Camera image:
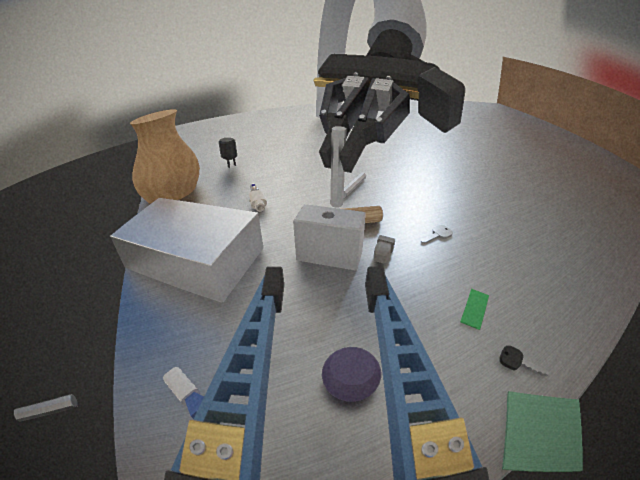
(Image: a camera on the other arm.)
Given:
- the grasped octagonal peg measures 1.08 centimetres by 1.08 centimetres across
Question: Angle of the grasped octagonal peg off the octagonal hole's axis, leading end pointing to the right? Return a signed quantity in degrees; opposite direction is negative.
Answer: -1
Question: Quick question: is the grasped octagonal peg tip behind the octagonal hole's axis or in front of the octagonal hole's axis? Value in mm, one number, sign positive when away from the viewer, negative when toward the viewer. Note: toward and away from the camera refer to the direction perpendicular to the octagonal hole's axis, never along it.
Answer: -1.9
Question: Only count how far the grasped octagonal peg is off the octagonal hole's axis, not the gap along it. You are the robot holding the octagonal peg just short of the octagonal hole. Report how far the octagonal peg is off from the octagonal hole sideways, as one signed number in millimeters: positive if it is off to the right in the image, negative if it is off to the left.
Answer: +7.5 mm
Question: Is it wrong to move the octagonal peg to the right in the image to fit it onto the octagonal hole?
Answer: Yes
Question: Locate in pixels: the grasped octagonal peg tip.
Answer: (336, 204)
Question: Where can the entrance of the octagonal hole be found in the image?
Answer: (328, 214)
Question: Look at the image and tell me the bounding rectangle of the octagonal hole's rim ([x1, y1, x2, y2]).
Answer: [321, 211, 334, 218]
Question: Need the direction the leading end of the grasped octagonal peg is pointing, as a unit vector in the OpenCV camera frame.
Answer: [0.00, 0.80, 0.60]
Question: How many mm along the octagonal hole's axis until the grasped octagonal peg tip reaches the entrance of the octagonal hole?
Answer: 12.0 mm
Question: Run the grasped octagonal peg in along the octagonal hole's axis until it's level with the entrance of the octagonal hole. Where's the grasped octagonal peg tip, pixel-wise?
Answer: (336, 216)
